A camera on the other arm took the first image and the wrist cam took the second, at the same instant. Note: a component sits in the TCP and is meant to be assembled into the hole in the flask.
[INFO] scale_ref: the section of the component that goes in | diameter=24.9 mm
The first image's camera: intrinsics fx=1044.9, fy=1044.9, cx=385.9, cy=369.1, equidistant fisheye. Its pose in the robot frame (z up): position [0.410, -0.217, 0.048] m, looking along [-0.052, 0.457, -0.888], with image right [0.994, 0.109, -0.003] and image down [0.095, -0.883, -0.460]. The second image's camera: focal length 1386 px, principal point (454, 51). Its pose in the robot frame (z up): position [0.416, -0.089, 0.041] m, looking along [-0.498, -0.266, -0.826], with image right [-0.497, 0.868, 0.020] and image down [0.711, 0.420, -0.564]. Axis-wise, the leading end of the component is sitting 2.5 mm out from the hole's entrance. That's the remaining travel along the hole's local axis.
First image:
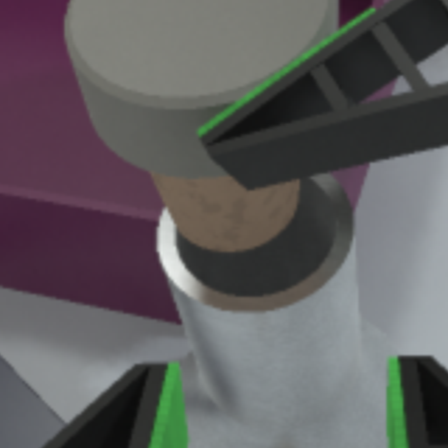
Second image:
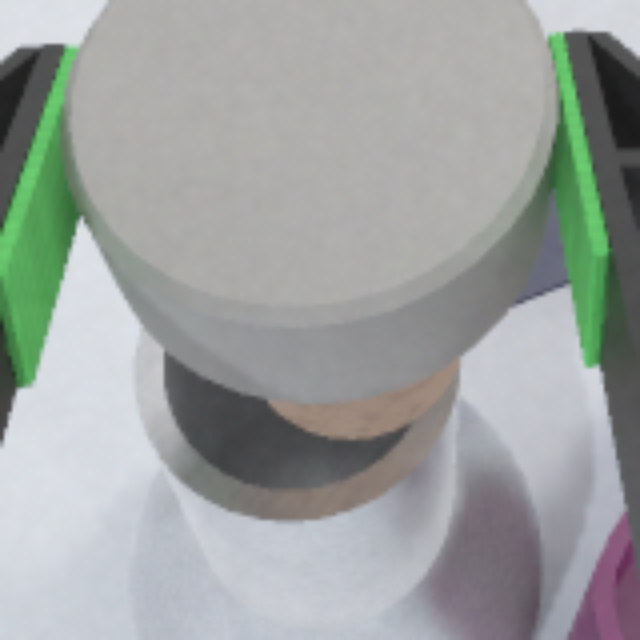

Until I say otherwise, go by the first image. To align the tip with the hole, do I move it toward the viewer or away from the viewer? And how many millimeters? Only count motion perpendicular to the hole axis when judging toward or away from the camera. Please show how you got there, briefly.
The first image: tip at (233, 196), hole at (255, 227)
The second image: tip at (355, 331), hole at (298, 356)
Let g be the gap along the axis, d the offset away from the first image's camera, and s the offset to the right in the first image
s ≈ -2.5 mm
In the first image it looks 5.6 mm out along the axis: 0.59 g + 0.81 d + 0.01 s = 5.6
In the second image it looks 5.7 mm across the axis (right is positive): 0.91 d - 0.41 s = 5.7
Solving: g = 2.5 mm, d = 5.1 mm
So: toward, 5.1 mm
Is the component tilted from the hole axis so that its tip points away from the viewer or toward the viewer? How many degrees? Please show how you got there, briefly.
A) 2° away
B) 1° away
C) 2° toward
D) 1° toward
If it were straight, the component would be seen about 38° from end-on
It's seen about 36° from end-on
Its top leans 38 - 36 = 2° toward the viewer, so its tip points away from the viewer
So: A
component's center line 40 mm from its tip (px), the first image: (201, 18)
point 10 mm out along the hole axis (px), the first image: (248, 189)
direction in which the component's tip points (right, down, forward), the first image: [-0.02, 0.43, 0.90]
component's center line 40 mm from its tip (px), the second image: (313, 113)
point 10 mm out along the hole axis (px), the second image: (290, 313)
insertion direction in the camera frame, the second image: [-0.02, 0.56, 0.83]
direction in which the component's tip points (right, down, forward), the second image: [0.02, 0.56, 0.83]
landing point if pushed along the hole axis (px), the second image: (356, 341)
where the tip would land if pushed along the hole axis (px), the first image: (235, 205)
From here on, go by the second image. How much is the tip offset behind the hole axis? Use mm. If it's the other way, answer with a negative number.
0.5
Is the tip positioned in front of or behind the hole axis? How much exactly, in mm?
behind, 0.5 mm
